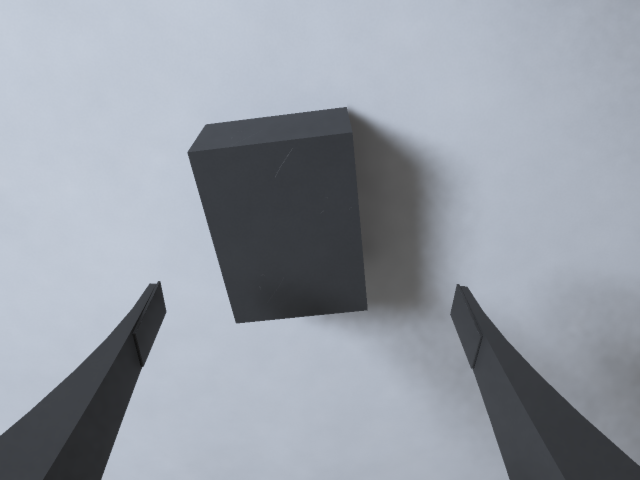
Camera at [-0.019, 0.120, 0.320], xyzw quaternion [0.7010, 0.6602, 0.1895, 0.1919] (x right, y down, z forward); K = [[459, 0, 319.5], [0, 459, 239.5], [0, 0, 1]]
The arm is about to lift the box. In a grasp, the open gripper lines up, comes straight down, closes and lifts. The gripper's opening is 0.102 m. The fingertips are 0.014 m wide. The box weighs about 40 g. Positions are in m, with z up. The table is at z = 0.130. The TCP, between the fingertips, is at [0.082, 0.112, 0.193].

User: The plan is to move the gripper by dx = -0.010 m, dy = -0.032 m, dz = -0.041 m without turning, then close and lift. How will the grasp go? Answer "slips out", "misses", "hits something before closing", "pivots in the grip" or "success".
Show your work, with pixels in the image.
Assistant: Open fingertips: [108, 220] and [352, 223]
Their height above the table: 0.021 m
Way in: a finger hits the box at [357, 222].
Answer: hits something before closing

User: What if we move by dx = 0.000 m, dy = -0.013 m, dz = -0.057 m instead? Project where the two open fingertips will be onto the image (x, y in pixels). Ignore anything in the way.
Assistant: [171, 220] and [393, 223]

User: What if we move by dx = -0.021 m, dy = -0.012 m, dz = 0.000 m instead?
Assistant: [112, 248] and [422, 252]
